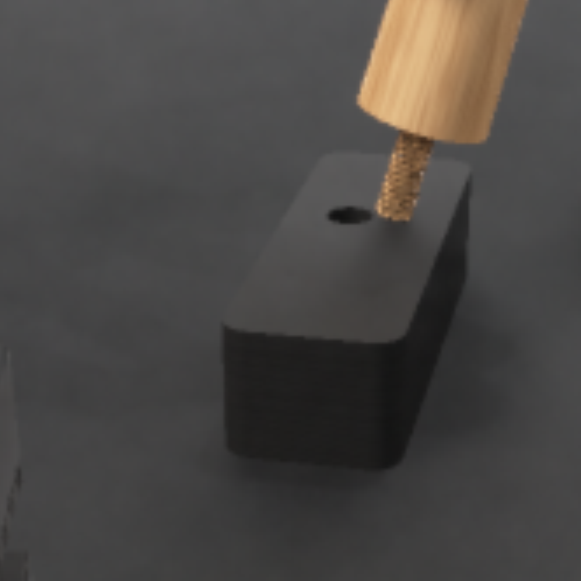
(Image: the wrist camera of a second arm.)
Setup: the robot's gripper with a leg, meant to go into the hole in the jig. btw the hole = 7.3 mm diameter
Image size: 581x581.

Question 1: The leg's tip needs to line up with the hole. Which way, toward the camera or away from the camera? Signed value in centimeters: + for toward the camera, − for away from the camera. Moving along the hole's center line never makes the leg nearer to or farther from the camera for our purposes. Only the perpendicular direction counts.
-0.15
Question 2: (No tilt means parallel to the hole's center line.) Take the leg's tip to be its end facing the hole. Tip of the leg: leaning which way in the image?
Left
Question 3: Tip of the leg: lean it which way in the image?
Right
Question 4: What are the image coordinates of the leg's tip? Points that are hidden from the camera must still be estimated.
[393, 214]
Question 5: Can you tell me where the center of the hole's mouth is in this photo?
[349, 215]
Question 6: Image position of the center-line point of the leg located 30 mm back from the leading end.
[448, 31]
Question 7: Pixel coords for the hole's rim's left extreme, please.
[326, 215]
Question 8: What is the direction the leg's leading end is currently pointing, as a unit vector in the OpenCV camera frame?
[-0.26, 0.87, 0.42]
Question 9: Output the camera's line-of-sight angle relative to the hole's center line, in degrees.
69 degrees
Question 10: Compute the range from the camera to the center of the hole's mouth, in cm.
29.3 cm
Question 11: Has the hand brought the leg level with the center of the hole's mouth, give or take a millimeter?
yes
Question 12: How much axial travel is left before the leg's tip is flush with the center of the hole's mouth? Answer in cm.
0.09 cm
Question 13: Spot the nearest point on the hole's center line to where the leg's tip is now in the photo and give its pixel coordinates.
[349, 210]
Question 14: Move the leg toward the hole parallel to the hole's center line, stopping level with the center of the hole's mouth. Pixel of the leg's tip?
[393, 219]
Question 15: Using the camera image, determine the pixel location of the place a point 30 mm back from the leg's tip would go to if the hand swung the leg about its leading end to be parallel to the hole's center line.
[397, 27]
